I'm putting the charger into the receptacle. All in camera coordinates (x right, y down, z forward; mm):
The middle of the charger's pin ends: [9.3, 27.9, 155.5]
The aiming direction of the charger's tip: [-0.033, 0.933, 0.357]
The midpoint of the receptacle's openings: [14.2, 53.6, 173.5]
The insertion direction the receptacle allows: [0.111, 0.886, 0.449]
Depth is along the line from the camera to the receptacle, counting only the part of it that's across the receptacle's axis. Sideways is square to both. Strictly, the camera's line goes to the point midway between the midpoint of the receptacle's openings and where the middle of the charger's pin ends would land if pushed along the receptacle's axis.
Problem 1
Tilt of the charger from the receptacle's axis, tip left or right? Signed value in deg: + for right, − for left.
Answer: -8
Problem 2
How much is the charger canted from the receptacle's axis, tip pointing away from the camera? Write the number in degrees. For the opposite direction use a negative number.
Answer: -6
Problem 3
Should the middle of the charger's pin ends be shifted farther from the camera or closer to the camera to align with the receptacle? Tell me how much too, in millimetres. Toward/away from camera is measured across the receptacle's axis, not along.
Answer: Farther, 4.4 mm
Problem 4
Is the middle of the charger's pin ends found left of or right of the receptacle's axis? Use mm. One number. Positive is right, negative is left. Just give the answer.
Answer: -1.5
